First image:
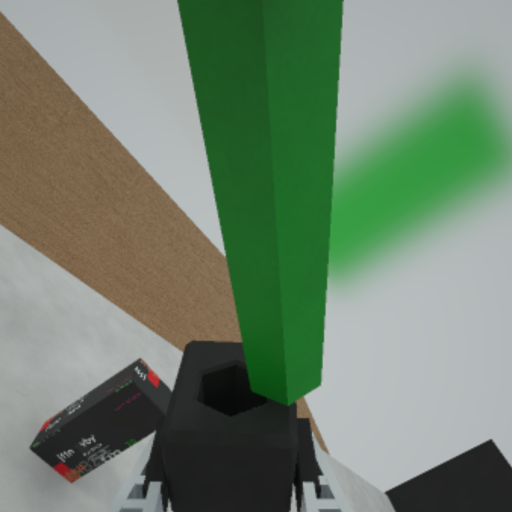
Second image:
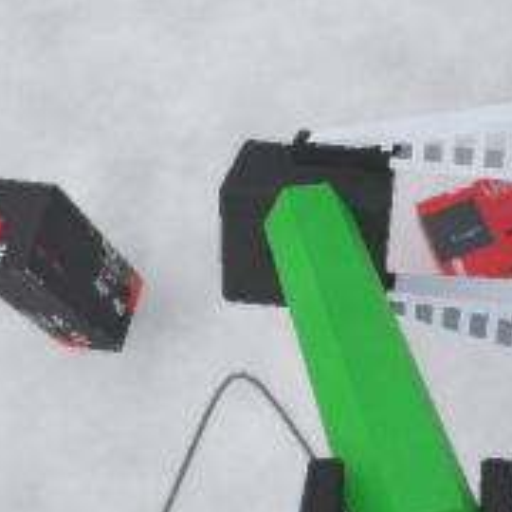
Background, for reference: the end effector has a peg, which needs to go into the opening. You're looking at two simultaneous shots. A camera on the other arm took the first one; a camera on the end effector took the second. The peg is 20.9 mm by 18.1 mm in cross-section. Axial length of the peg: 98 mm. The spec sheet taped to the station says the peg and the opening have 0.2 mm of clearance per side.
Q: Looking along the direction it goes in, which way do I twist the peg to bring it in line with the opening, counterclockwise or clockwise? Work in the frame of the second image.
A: Twist it 4.2° clockwise.
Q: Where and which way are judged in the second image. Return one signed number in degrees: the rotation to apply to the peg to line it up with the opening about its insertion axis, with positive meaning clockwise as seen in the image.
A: 4.2
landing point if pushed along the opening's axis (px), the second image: [311, 208]
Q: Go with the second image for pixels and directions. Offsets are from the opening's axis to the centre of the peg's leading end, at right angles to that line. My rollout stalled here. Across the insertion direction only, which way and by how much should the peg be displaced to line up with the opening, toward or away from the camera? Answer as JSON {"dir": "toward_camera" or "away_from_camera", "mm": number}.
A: {"dir": "away_from_camera", "mm": 13}
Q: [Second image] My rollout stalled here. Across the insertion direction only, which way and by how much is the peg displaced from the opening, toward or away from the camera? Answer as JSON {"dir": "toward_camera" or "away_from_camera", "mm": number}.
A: {"dir": "toward_camera", "mm": 13}
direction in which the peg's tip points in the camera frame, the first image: [0.09, 0.58, 0.81]
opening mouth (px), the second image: [310, 258]
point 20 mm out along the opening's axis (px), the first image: [232, 325]
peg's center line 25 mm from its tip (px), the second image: [330, 279]
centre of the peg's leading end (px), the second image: [308, 218]
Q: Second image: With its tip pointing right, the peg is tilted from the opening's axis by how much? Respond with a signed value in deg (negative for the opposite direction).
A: -18.8
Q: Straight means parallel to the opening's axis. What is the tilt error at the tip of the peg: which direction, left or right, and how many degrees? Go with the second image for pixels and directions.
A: Left, 18.8°
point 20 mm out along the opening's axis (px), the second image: [300, 298]
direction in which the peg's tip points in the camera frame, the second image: [-0.32, -0.62, 0.72]
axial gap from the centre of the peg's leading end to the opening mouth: 6 mm
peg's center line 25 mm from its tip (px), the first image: [280, 309]
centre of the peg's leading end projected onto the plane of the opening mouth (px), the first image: [283, 387]
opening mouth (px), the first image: [233, 386]
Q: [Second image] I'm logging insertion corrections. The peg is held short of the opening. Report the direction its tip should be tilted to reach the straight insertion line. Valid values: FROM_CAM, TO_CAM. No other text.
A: FROM_CAM
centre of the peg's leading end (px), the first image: [284, 371]
